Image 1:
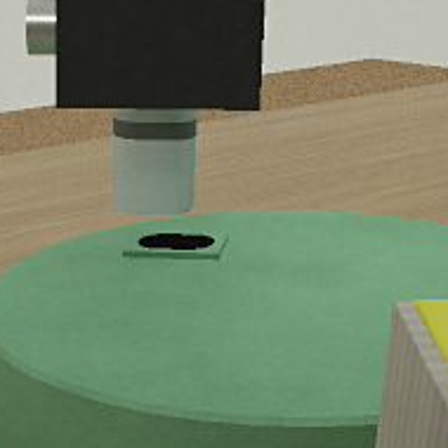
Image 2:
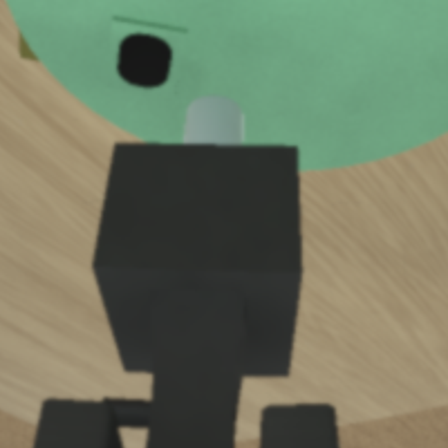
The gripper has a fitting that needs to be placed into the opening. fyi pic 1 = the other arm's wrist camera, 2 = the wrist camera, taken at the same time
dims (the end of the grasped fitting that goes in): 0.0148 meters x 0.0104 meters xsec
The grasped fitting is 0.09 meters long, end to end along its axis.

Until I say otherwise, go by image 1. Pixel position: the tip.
(153, 206)
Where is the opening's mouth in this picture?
(176, 241)
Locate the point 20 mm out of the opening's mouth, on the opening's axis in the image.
(173, 141)
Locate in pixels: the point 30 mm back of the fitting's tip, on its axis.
(156, 42)
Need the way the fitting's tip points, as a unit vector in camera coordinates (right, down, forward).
[0.00, 0.96, 0.29]
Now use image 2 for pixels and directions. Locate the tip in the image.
(215, 122)
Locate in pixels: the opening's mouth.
(144, 61)
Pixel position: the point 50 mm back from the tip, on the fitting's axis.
(199, 367)
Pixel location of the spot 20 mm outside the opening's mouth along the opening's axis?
(127, 139)
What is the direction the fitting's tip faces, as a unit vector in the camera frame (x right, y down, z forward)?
[0.03, -0.69, 0.73]
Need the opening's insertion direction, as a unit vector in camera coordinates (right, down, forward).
[0.06, -0.72, 0.69]
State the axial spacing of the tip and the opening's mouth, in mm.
11 mm
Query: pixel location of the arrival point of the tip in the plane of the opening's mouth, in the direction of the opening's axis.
(219, 80)
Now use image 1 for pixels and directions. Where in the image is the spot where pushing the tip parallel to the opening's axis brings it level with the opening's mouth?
(154, 264)
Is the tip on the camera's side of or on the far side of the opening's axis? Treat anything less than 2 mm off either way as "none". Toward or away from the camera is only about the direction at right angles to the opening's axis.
camera's side
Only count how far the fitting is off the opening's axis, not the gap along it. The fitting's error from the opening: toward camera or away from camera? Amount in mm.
Toward camera, 15 mm.
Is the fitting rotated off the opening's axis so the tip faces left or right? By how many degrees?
left, 3°
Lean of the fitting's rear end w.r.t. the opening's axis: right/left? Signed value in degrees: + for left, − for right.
-3
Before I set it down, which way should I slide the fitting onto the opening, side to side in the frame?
Right
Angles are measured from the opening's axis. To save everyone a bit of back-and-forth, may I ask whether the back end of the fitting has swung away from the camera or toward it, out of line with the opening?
Toward
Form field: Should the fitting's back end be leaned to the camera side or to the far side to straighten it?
The back end should be leaned 2° to the far side.
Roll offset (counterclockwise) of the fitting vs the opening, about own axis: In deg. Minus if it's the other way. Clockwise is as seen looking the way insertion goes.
11
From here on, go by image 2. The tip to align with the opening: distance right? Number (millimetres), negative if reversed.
-15
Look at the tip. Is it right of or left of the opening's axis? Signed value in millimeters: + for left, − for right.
-15
